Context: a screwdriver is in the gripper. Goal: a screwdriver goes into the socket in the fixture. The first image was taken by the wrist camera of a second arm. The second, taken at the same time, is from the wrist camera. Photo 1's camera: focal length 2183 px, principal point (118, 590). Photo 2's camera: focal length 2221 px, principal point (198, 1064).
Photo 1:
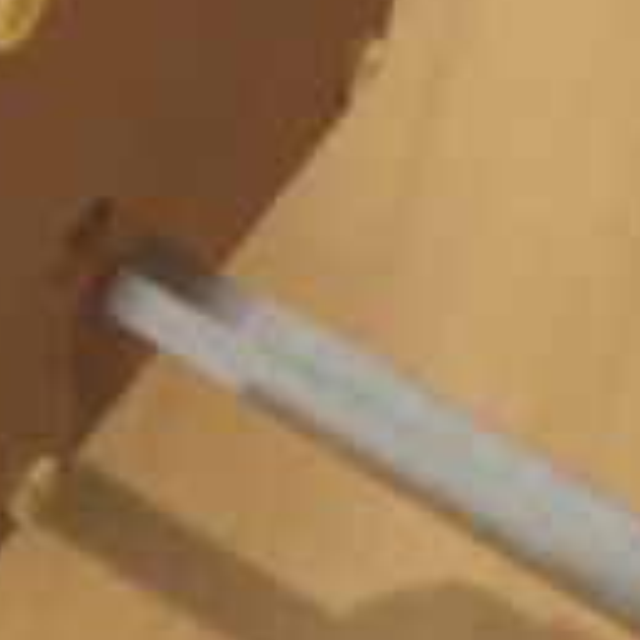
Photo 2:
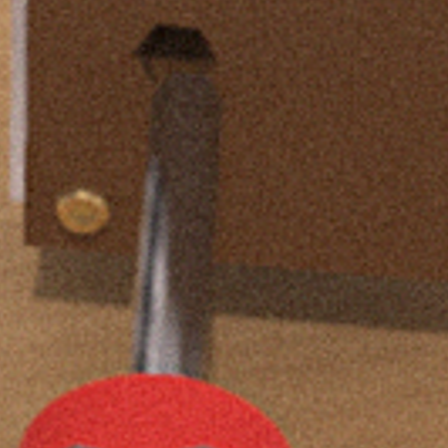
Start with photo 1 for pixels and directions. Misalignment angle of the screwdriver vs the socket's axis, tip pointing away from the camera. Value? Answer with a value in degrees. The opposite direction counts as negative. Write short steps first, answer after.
If it were straight, the screwdriver would be seen about 72° from end-on
It's seen about 72° from end-on
Its back end leans 72 - 72 = 0°
So: 0

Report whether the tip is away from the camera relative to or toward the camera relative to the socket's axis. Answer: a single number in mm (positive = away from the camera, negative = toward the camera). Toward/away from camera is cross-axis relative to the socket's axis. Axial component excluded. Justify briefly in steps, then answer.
Photo 1: tip at (128, 272), socket at (84, 251)
Photo 2: tip at (188, 97), socket at (175, 59)
Let g be the gap along the axis, d the offset away from photo 1's camera, and s the offset downward in photo 1
s ≈ -0.2 mm
In photo 1 it looks 2.9 mm out along the axis: 0.94 g + 0.33 d = 2.9
In photo 2 it looks 1.3 mm across the axis (right is positive): 0.5 d - 0.87 s = 1.3
Solving: g = 2.3 mm, d = 2.3 mm
So: 2.3
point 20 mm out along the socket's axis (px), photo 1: (378, 414)
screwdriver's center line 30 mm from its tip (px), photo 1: (566, 531)
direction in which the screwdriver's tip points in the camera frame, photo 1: [-0.82, -0.52, 0.24]
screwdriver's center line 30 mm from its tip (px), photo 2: (166, 358)
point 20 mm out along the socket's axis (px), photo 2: (165, 225)
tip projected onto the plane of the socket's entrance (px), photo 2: (189, 79)
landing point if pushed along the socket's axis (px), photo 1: (97, 254)

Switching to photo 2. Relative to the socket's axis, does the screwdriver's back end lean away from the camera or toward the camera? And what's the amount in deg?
away, 1 deg
